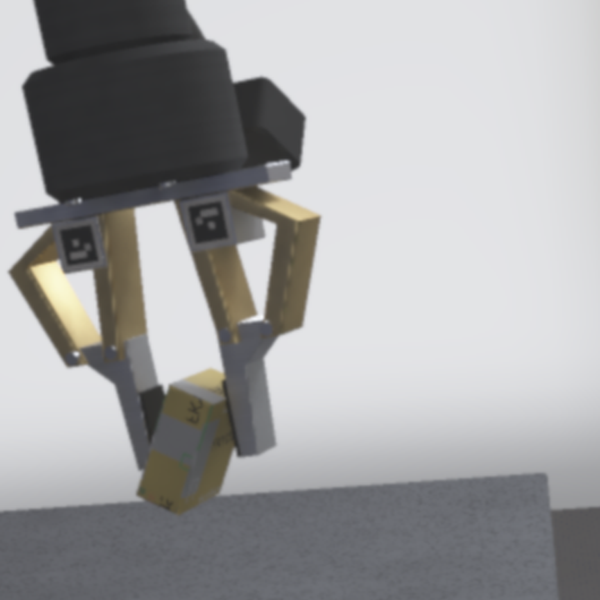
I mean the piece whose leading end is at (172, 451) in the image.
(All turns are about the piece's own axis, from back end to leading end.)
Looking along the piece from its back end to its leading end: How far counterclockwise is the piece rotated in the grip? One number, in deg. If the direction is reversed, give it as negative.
31
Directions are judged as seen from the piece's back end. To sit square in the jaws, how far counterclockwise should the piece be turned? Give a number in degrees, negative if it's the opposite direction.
-31
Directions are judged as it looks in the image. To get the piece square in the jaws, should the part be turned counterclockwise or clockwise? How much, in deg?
31° counterclockwise
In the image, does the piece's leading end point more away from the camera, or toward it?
toward
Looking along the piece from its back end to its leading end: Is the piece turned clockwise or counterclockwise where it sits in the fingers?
counterclockwise
